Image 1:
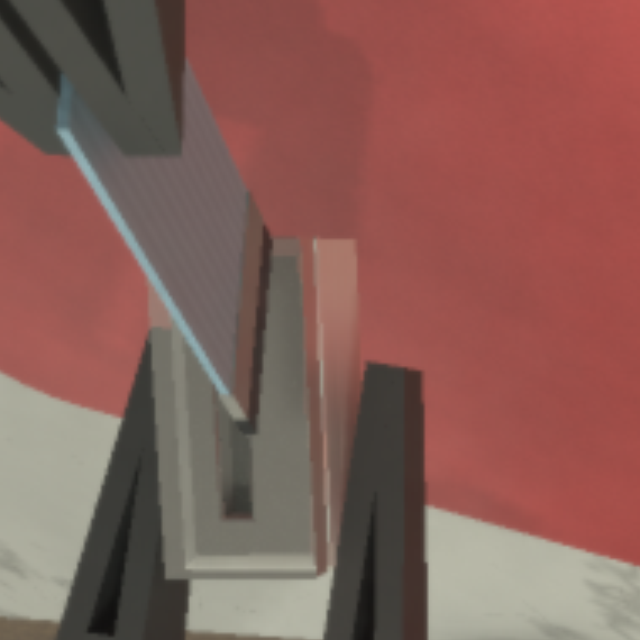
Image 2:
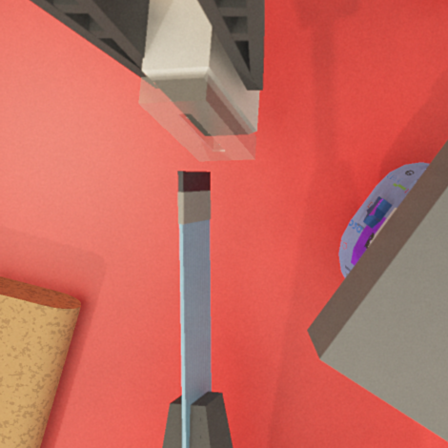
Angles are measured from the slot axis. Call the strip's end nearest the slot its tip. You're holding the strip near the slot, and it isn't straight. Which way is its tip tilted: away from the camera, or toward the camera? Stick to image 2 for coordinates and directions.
toward
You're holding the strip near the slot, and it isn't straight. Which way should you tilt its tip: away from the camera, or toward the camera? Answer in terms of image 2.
away
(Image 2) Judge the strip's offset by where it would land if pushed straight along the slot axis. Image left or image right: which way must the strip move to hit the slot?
Image right
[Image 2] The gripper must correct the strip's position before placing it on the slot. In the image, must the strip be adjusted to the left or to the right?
To the right
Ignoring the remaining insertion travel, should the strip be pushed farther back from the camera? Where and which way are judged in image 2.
No.
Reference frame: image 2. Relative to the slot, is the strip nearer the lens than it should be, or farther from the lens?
Farther
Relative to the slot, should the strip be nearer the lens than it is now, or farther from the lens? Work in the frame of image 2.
Nearer
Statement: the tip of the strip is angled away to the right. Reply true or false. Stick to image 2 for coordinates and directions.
false
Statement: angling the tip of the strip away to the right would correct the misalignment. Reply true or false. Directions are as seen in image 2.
true
